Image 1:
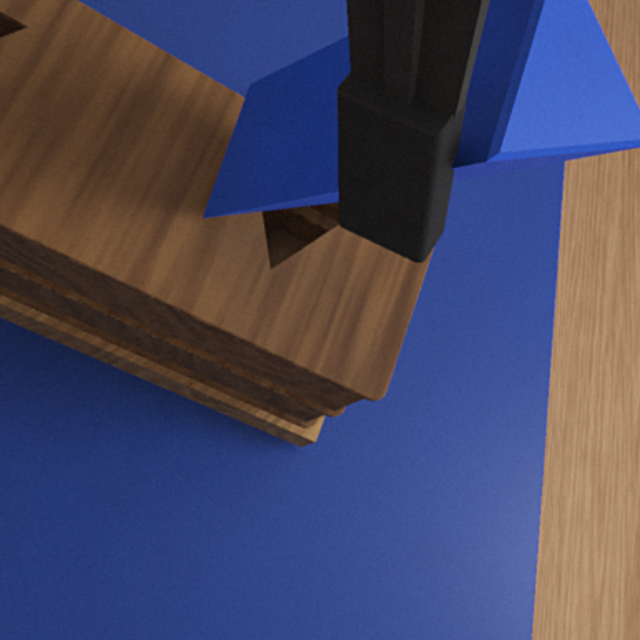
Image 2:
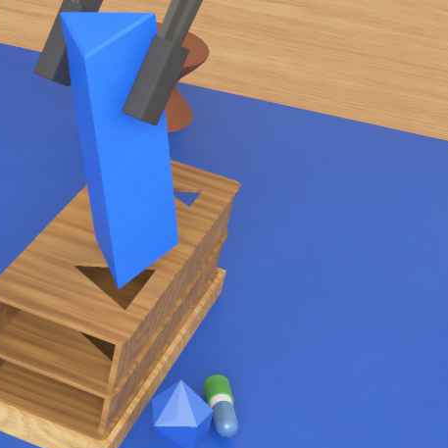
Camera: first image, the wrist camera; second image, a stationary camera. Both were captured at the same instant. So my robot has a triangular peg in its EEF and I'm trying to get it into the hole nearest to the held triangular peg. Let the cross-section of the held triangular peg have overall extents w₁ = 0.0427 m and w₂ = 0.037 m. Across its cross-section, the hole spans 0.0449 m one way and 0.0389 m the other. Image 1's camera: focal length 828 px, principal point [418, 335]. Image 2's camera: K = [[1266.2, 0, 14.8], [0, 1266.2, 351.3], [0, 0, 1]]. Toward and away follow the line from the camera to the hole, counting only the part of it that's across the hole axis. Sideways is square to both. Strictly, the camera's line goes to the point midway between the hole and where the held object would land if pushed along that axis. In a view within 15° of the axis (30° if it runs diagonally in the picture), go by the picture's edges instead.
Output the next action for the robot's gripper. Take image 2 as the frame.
Swing the triangular peg's top 15 degrees right and 9 degrees away from the camera, pivoting on its tip. Turn it 22 degrees counterclockwise, as seen from its top. Shift the triangular peg 4.3 mm left and 14.3 mm towards the camera. Then slide it straight in.
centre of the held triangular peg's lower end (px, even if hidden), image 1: [261, 169]
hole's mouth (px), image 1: [300, 199]
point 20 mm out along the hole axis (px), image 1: [324, 173]
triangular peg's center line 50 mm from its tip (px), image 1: [345, 145]
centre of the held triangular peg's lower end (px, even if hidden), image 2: [130, 258]
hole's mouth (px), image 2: [117, 279]
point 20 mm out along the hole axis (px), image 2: [124, 244]
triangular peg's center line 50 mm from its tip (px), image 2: [119, 176]
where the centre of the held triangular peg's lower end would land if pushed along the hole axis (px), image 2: [129, 265]
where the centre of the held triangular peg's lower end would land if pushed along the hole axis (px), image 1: [257, 175]
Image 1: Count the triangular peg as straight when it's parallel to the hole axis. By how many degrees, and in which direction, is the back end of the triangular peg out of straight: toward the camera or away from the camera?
8°, toward the camera
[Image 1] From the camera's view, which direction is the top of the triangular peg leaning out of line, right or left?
Right
